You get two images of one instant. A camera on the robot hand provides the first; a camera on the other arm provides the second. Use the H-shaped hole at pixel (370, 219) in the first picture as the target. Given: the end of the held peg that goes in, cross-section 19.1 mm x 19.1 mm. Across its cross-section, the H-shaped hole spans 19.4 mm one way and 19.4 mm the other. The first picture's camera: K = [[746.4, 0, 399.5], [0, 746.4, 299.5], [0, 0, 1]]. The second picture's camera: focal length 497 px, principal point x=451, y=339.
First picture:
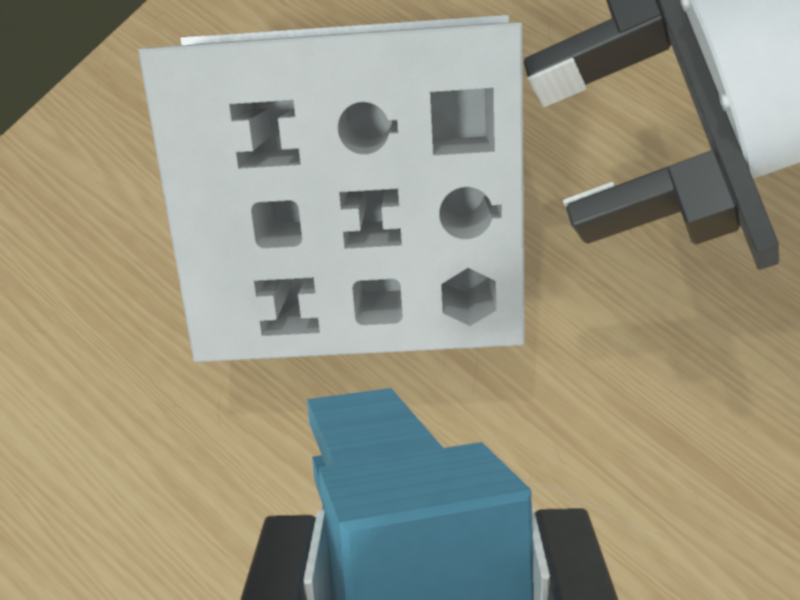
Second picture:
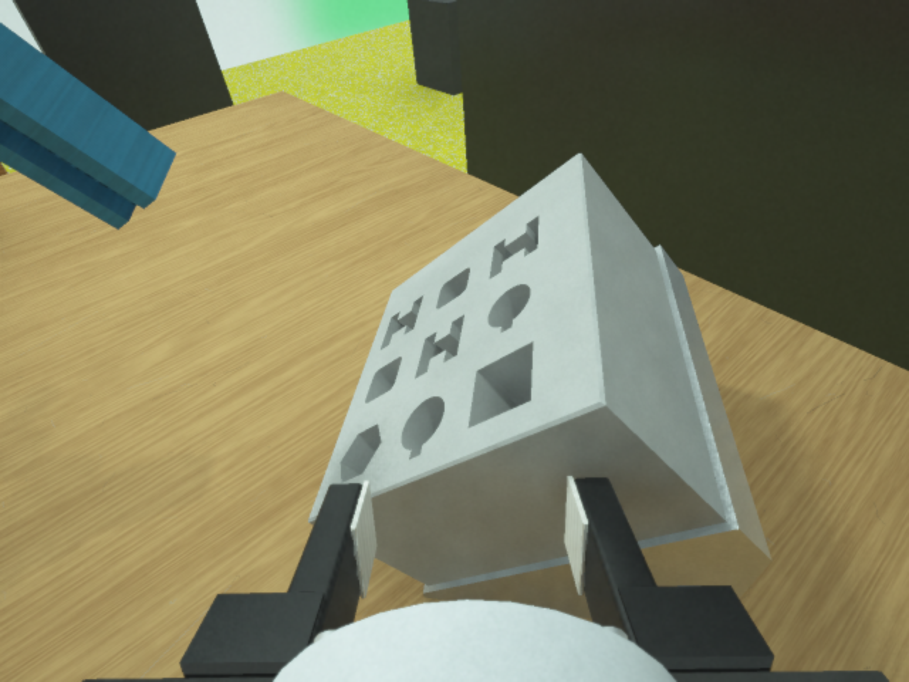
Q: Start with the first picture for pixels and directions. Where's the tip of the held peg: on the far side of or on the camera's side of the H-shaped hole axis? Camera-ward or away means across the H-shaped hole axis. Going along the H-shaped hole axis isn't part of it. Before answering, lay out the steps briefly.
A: The first picture: tip at x=352, y=434, H-shaped hole at x=370, y=219
The second picture: tip at x=147, y=191, H-shaped hole at x=439, y=346
Let g be the gap along the axis, d the offset away from the first picture's camera, and s the offset to the right in the first picture
s ≈ 5.6 mm
In the first picture it looks 47.8 mm out along the axis: 0.26 g + 0.97 d - 0.04 s = 47.8
In the second picture it looks 91.2 mm out along the axis: 0.91 g + 0.34 d - 0.25 s = 91.2
Solving: g = 92.5 mm, d = 24.7 mm
Answer: far side
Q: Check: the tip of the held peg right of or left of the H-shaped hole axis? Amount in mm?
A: right, 5.6 mm
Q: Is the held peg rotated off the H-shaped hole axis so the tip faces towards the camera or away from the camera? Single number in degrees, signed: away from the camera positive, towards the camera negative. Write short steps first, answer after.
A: Tip at x=352, y=434
50 mm back along its center line: x=409, y=535
If it were straight, that would be at x=328, y=594
The difference has a component of 60.4 px towards the camera
At about 5.04 px/mm, that's 60.4 / 5.04 = 12.0 mm
Its rear end leans asin(12.0 / 50) = 14° that way, so its tip points away from the camera
Answer: 14
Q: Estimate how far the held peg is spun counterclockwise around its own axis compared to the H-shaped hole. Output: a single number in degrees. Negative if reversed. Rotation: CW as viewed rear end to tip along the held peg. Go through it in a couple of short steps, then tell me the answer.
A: Across its tip, its midline runs from x=310, y=440 to x=394, y=428
Matched to the H-shaped hole, that would run from x=310, y=441 to x=394, y=427
So it's rolled about 1° clockwise
Answer: -1
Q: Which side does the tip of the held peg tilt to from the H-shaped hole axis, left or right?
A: left
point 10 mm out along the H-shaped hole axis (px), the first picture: x=369, y=226
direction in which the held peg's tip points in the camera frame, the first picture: [-0.24, -0.15, 0.96]
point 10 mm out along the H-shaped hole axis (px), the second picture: x=418, y=328
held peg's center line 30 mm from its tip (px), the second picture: x=23, y=109
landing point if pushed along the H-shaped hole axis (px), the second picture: x=390, y=374
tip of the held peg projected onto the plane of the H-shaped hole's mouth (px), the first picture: x=374, y=292
